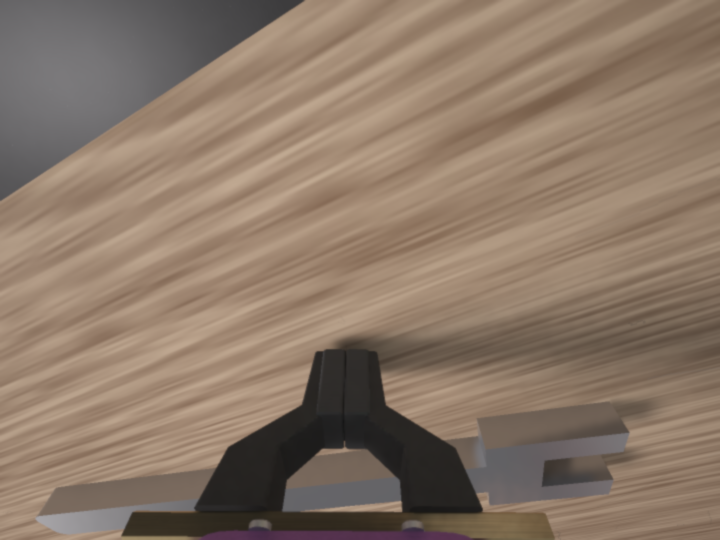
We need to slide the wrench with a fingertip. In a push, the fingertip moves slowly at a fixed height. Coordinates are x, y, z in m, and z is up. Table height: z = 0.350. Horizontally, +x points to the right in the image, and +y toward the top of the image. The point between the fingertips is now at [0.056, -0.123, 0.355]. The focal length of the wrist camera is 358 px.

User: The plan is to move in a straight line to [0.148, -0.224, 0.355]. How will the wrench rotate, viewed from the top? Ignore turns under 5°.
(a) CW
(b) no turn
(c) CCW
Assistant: a
